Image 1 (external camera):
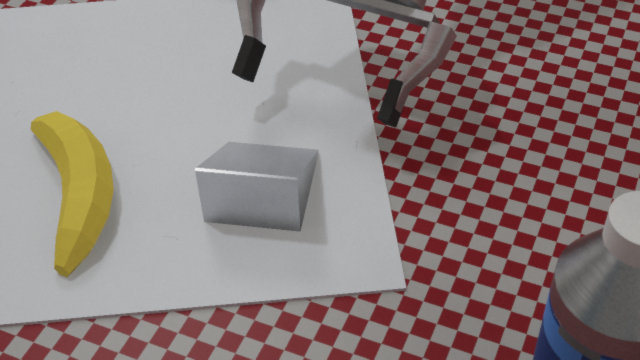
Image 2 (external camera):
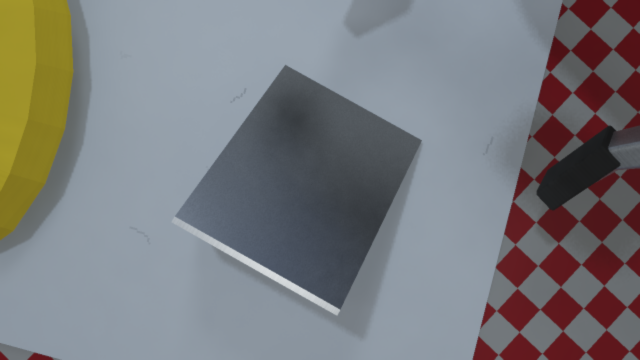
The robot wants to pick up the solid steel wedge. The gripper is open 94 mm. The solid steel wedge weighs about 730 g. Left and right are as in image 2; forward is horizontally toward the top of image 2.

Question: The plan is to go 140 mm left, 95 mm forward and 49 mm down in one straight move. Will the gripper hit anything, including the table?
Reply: Yes
